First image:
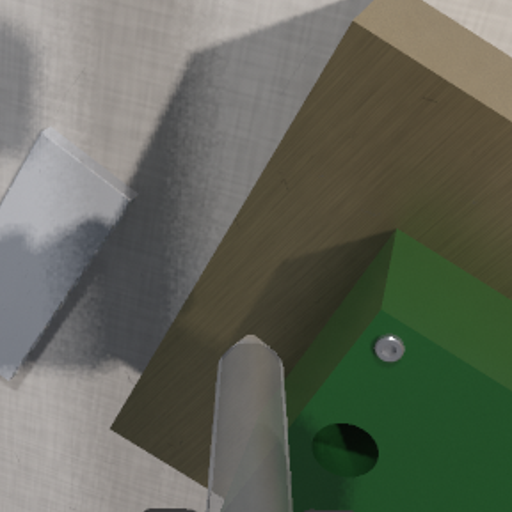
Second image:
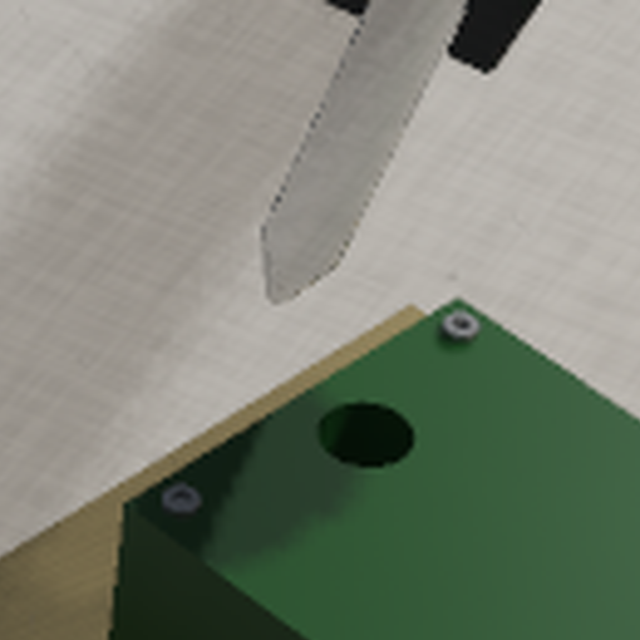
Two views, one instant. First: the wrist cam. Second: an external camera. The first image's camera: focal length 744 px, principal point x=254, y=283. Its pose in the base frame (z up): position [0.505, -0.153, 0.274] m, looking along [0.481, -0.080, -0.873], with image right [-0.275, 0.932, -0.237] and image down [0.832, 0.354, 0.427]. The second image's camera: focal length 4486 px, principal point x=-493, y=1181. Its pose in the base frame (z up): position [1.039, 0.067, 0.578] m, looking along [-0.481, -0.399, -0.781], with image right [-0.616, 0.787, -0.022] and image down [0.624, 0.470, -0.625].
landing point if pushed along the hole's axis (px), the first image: x=251, y=339
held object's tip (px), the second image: x=275, y=297
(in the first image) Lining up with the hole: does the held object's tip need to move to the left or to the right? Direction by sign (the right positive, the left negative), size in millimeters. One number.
24.3
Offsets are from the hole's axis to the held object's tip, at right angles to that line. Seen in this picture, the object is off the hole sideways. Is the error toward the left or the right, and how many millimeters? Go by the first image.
Toward the left, 24.3 mm
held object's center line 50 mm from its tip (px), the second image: x=403, y=33
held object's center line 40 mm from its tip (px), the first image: x=249, y=480
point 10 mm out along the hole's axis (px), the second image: x=375, y=379
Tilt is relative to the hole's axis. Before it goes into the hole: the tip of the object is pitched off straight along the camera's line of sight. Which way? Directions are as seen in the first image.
Away from the lens
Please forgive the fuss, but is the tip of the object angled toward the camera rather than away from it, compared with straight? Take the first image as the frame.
No
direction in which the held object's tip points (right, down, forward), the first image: [0.00, -0.43, 0.90]
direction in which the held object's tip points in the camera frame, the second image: [-0.20, 0.55, 0.81]
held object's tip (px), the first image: x=250, y=341
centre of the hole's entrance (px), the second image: x=365, y=434
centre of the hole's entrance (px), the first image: x=344, y=450
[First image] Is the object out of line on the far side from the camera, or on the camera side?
On the camera side, 18.0 mm.
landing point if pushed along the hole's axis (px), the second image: x=275, y=300
